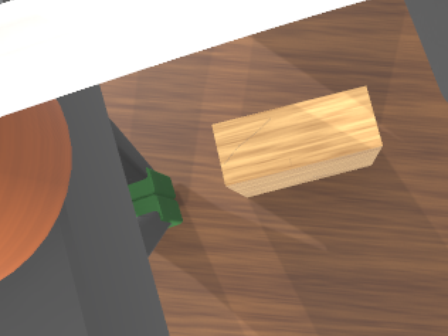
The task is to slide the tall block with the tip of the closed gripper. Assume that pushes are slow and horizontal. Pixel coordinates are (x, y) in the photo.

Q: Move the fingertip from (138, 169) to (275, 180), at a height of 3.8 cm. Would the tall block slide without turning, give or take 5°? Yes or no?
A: No
